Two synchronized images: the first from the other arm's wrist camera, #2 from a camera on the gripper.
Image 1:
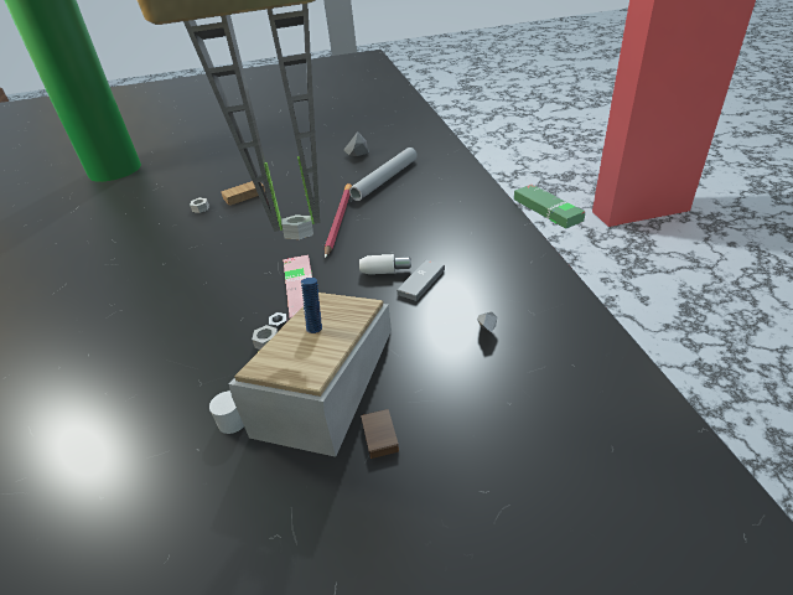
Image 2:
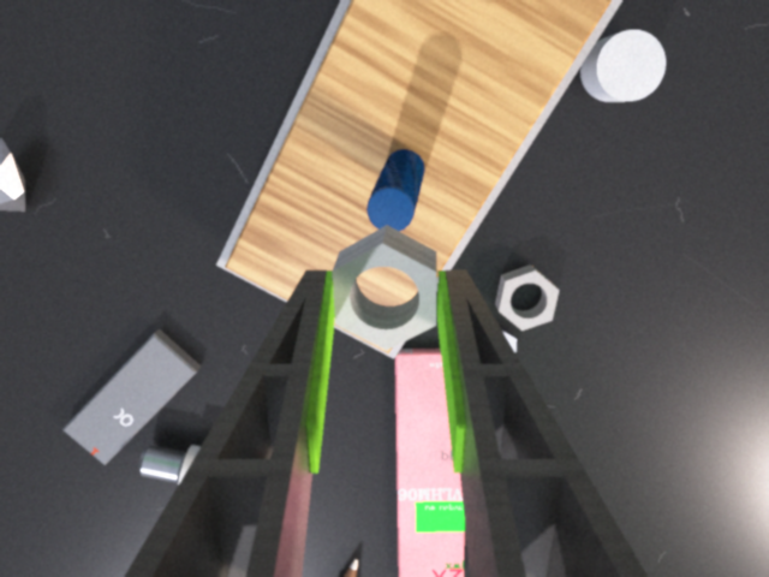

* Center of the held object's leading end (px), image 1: (298, 234)
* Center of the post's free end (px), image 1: (308, 280)
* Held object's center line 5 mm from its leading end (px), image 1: (297, 226)
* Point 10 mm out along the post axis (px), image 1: (307, 264)
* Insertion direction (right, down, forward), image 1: [0.02, 0.89, 0.46]
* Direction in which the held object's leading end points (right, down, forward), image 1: [0.06, 0.89, 0.45]
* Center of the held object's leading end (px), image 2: (388, 276)
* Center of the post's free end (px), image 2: (390, 210)
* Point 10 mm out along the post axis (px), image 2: (384, 227)
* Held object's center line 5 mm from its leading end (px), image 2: (386, 289)
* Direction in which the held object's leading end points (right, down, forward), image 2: [0.08, -0.43, 0.90]
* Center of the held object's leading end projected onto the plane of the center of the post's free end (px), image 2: (403, 222)
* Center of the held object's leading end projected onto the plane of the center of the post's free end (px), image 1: (303, 279)
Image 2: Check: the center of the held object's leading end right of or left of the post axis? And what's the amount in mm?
3 mm right
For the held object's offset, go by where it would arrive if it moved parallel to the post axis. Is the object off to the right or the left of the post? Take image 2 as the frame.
It's off to the right.
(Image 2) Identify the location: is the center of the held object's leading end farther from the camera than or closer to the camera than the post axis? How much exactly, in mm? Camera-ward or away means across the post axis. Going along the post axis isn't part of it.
2 mm farther
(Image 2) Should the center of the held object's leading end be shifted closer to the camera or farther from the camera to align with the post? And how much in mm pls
2 mm closer
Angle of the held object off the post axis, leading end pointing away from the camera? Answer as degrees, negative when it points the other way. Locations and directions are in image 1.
-1
